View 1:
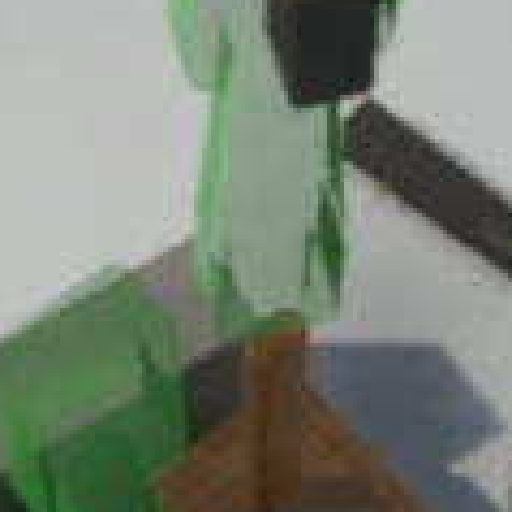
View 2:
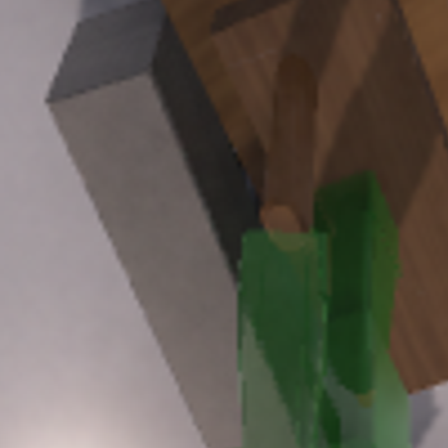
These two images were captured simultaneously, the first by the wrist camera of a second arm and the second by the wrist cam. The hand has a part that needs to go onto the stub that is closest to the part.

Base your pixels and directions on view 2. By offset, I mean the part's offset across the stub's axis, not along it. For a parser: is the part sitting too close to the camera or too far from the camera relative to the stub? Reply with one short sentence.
It is too far from the camera.
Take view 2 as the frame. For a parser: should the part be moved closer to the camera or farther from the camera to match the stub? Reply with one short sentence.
It should be moved closer to the camera.
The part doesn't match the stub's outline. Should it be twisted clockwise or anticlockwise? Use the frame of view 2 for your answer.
anticlockwise
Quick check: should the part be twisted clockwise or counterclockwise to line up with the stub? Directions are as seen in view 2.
counterclockwise
